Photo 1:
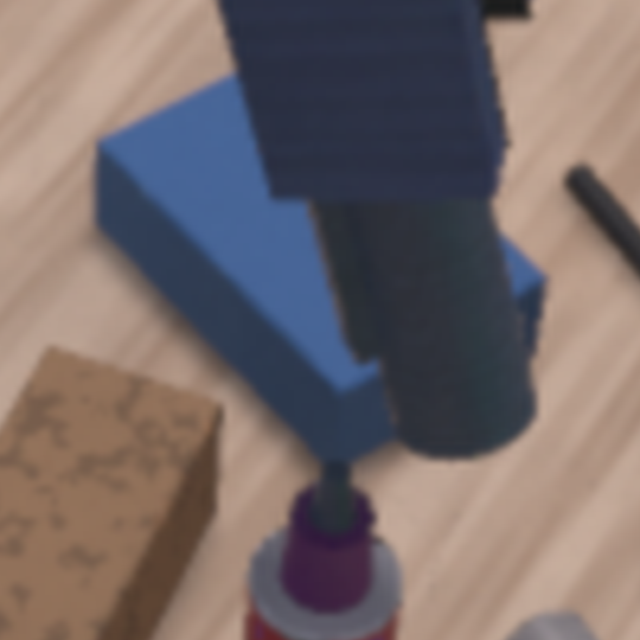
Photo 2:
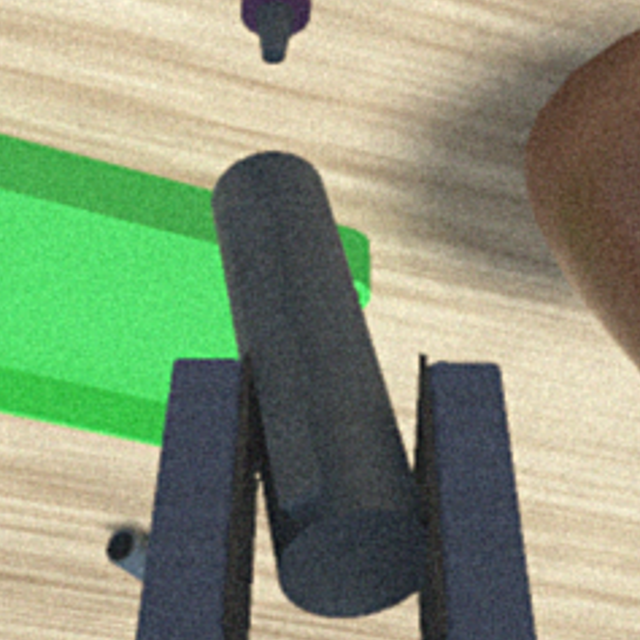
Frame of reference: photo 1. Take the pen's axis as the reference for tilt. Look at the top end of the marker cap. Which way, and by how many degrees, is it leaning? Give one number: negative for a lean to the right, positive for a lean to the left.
+17.4°

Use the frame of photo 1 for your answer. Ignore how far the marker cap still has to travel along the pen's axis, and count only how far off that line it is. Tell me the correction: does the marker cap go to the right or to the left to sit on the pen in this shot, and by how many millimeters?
To the left, 11.6 millimeters

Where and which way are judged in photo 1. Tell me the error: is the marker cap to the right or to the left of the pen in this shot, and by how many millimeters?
To the right, 11.6 millimeters

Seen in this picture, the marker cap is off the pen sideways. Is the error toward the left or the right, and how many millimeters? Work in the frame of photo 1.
Toward the right, 11.6 mm

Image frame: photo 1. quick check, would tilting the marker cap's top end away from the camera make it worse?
yes

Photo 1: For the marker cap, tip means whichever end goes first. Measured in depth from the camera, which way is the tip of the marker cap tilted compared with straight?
Toward the camera

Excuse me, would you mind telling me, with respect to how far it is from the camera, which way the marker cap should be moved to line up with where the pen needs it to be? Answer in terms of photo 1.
Farther from the camera

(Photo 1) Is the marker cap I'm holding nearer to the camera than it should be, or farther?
It's nearer than it should be.
